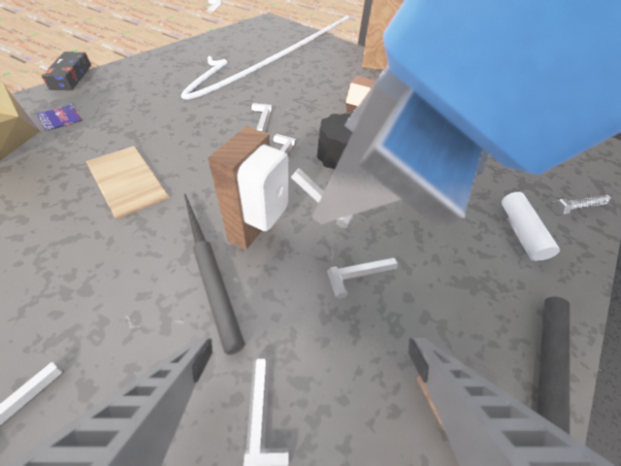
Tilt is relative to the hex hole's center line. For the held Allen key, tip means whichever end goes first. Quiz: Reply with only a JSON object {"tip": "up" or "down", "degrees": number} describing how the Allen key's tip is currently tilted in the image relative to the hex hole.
{"tip": "up", "degrees": 21}
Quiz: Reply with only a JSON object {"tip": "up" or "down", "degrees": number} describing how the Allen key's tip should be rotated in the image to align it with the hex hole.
{"tip": "down", "degrees": 21}
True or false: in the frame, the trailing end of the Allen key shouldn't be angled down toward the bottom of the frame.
True
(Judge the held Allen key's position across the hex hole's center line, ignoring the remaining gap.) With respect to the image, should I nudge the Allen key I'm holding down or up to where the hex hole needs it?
down
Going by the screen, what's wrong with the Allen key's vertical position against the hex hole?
It's high
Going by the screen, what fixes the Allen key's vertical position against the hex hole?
Bring it lower
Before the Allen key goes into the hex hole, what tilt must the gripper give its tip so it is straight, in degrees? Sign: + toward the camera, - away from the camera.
-23°
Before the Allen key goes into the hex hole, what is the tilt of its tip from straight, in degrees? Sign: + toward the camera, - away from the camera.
+23°
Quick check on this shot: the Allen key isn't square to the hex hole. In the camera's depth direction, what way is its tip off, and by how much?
Toward the camera, 23°
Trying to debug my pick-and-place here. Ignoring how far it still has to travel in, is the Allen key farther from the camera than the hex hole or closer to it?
Farther
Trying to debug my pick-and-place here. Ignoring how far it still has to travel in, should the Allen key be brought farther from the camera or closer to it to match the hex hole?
Closer
